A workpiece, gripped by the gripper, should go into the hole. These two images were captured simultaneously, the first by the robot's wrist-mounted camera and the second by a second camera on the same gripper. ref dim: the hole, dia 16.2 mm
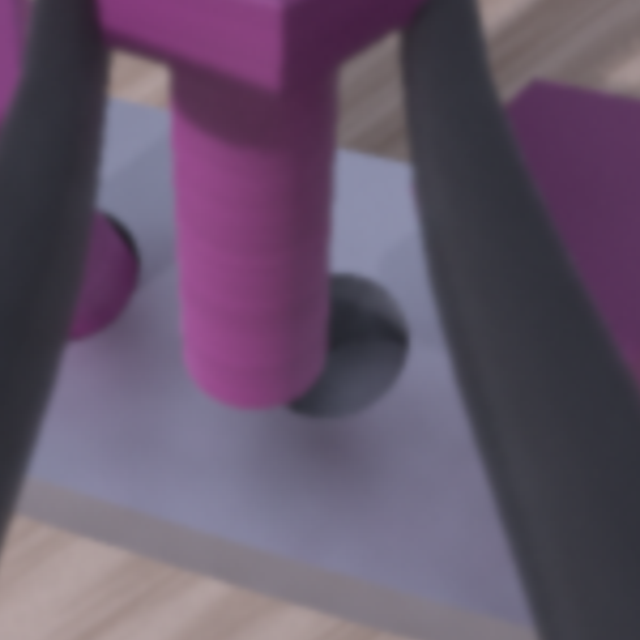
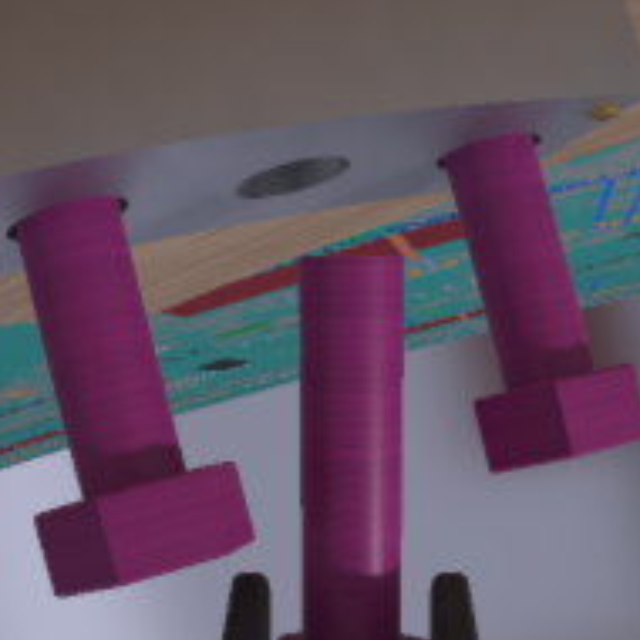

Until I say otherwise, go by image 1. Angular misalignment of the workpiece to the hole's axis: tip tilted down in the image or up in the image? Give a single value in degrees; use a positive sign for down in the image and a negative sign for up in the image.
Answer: +9
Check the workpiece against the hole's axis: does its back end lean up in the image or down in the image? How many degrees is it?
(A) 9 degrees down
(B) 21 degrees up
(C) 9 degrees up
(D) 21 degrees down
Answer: C
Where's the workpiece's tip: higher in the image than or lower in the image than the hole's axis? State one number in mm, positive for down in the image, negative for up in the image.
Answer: +5.3
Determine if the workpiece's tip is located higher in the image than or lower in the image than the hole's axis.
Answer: Lower
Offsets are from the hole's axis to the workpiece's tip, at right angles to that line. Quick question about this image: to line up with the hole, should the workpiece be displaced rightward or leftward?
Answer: It should be displaced rightward.
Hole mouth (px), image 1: (332, 344)
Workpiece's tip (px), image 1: (254, 348)
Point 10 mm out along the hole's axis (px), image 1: (309, 307)
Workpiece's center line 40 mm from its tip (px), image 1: (254, 86)
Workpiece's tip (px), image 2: (351, 256)
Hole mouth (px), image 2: (292, 177)
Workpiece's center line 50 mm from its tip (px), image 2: (351, 624)
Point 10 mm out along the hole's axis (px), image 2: (310, 246)
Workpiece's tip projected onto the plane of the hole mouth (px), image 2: (325, 159)
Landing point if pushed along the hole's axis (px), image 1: (288, 396)
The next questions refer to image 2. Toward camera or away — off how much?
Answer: 5.1 mm toward the camera.
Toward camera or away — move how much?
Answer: 5.1 mm away from the camera.
